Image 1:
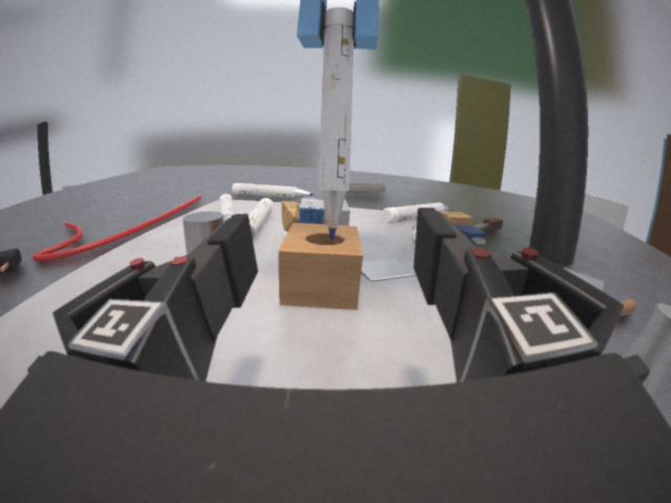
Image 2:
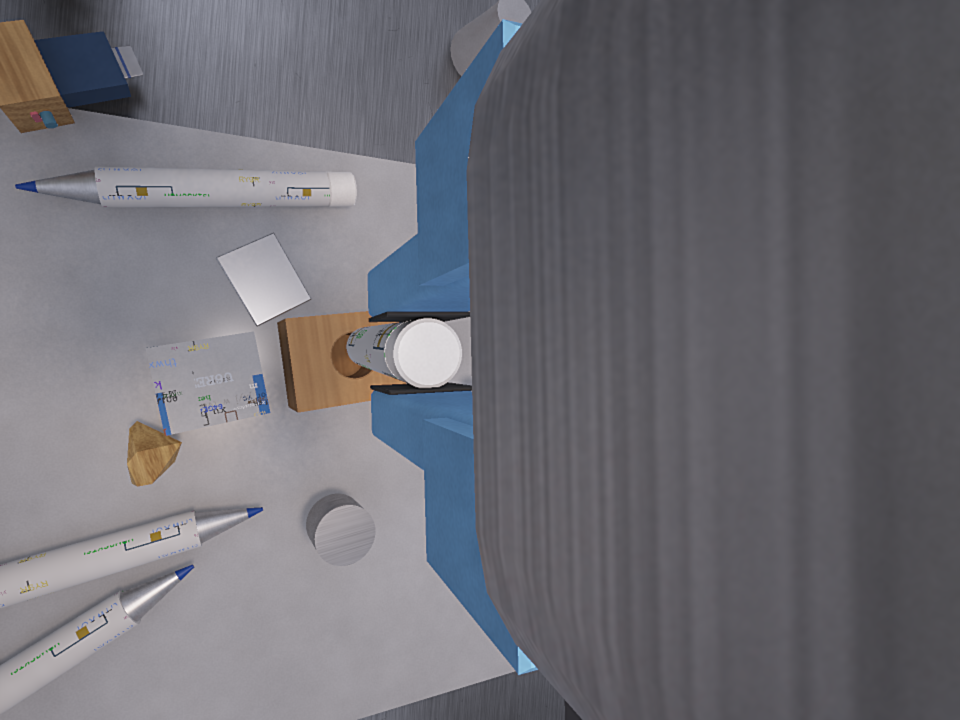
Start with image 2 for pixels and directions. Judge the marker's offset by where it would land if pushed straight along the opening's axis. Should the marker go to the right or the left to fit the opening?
It should go to the left.
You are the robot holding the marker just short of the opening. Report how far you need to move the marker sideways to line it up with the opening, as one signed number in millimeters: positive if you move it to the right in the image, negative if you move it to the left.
-1.7 mm
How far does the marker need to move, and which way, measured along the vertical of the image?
4.8 mm toward the bottom
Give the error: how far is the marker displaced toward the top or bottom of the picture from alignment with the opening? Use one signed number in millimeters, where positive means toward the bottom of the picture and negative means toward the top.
-4.8 mm
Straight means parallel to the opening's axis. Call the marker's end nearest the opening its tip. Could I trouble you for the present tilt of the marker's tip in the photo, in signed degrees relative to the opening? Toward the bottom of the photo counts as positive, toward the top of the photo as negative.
-2°
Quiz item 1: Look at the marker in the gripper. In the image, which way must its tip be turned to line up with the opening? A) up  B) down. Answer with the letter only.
B
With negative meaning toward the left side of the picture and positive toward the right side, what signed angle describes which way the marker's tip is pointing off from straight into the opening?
+7°
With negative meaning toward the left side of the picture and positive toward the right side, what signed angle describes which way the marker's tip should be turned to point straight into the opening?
-7°
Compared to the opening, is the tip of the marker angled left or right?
Right.
